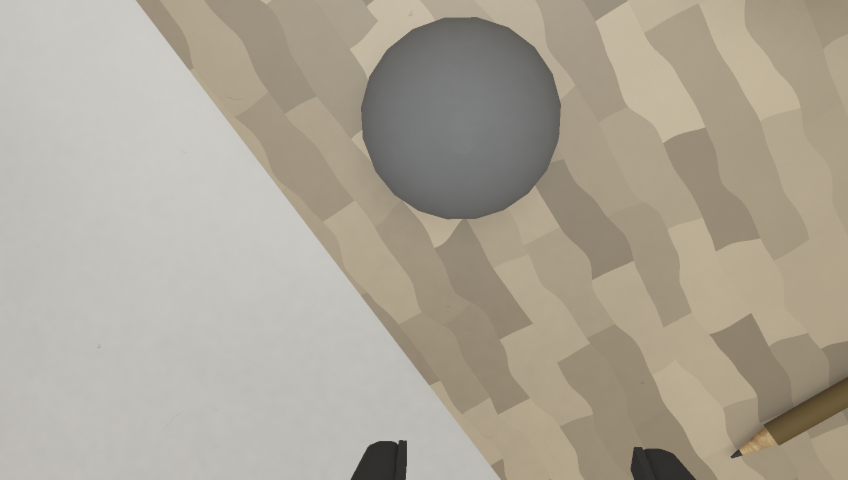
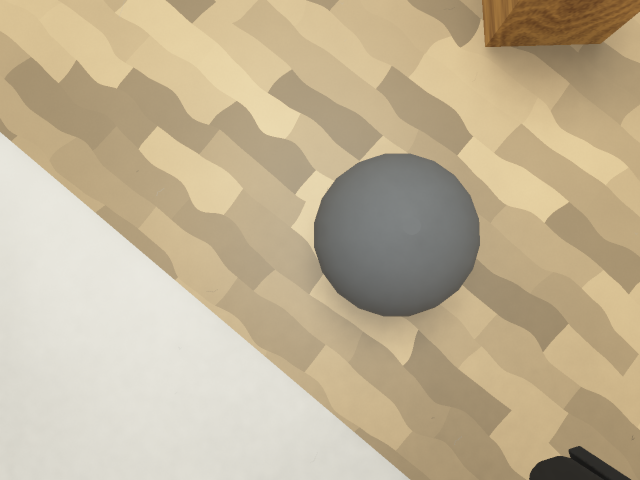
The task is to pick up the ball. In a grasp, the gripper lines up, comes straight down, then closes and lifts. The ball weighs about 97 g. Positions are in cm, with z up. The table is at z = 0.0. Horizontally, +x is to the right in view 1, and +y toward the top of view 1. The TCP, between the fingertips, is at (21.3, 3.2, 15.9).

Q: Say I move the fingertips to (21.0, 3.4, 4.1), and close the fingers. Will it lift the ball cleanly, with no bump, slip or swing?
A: No

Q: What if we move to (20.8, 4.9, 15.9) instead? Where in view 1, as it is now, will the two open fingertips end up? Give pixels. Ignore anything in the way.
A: (379, 373) and (615, 379)

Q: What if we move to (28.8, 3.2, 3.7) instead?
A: (636, 227) and (755, 229)
